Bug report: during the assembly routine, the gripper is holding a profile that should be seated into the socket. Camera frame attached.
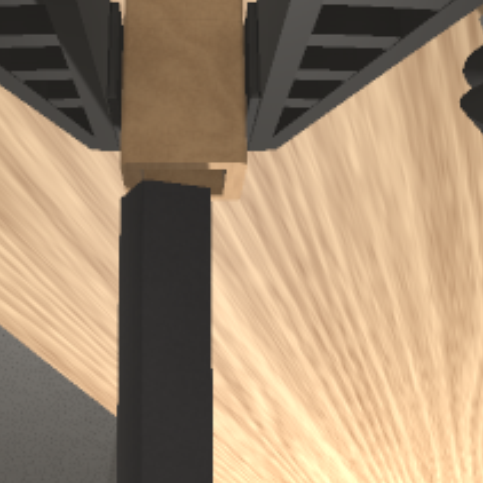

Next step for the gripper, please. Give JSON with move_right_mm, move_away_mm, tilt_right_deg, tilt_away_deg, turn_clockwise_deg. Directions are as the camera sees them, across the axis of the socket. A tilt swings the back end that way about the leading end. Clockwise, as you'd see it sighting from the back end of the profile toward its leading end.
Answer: {"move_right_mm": 2.6, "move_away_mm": -0.7, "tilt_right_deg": 0, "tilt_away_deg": 0, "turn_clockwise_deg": -23}

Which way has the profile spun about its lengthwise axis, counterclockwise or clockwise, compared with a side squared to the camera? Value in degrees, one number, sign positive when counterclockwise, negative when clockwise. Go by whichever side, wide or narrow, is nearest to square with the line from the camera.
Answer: -22

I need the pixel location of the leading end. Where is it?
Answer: (164, 193)

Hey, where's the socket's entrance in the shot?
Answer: (183, 182)

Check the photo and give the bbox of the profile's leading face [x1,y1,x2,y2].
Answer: [118, 178, 212, 207]

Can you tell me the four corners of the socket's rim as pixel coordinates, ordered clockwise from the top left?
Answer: (140, 169), (226, 169), (222, 195), (144, 195)

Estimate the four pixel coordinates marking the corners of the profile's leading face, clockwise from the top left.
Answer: (118, 199), (143, 178), (212, 188), (183, 207)

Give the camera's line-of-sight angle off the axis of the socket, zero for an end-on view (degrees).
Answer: 72°

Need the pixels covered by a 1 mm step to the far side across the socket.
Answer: 2.3

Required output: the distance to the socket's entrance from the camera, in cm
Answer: 11.5 cm

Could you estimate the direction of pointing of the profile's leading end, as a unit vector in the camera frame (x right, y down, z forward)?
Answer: [0.00, -0.98, 0.20]

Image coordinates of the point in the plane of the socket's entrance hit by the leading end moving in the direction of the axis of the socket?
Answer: (164, 184)

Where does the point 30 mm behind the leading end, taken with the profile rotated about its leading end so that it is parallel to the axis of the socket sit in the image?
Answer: (163, 412)

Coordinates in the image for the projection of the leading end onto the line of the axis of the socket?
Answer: (183, 192)
